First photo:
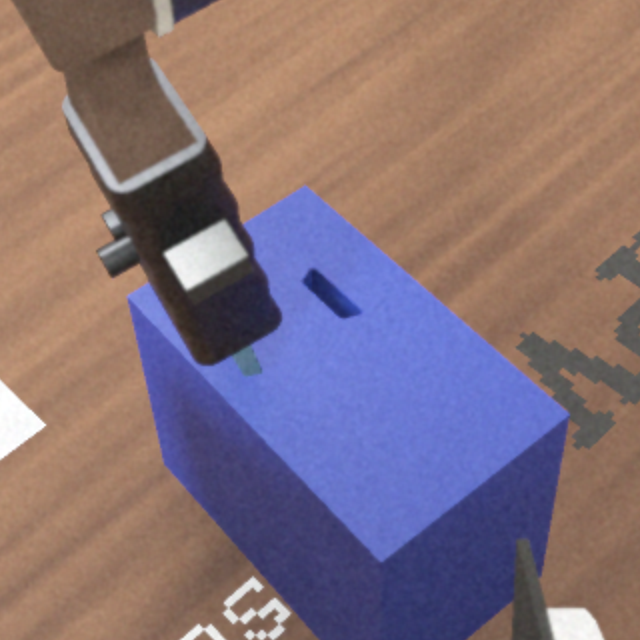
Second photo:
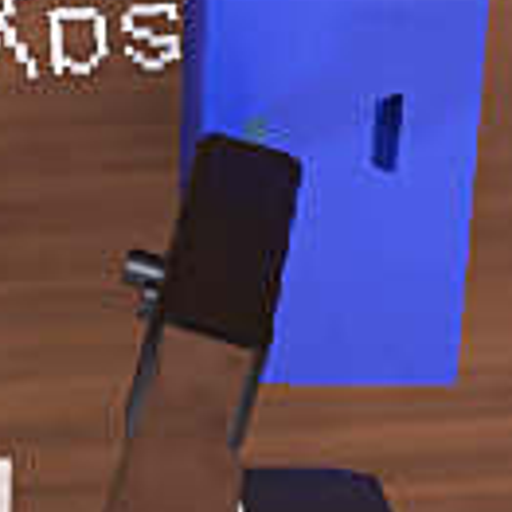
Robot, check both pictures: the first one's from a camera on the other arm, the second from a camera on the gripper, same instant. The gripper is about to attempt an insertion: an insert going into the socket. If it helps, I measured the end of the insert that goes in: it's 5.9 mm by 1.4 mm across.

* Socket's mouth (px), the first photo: (329, 294)
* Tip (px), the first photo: (239, 350)
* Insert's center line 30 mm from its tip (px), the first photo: (120, 96)
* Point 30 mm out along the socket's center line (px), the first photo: (315, 1)
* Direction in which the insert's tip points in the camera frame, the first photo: [0.19, 0.58, 0.79]
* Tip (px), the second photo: (248, 150)
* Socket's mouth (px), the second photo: (386, 134)
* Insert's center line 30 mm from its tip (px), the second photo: (187, 420)
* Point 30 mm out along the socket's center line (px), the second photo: (450, 416)
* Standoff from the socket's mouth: 1 mm
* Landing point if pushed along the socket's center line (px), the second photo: (247, 139)
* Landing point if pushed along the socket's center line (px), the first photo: (240, 360)
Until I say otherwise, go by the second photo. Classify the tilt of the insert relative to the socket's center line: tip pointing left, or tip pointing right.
Right
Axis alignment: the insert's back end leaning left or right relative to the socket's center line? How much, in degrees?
Left, 10°
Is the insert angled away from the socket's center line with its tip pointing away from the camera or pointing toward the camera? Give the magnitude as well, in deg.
Away, 3°
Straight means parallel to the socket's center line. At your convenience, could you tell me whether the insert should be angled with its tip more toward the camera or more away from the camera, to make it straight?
Toward
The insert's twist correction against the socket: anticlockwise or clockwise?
The twist correction is anticlockwise.
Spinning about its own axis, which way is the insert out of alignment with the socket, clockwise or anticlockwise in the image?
It's out clockwise.
